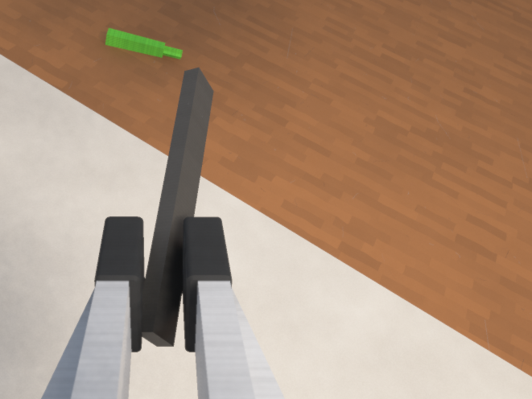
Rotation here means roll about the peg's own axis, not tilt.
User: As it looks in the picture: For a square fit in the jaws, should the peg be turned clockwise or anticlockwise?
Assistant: Clockwise
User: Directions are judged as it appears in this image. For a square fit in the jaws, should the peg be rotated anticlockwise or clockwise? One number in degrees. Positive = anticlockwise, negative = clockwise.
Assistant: -29
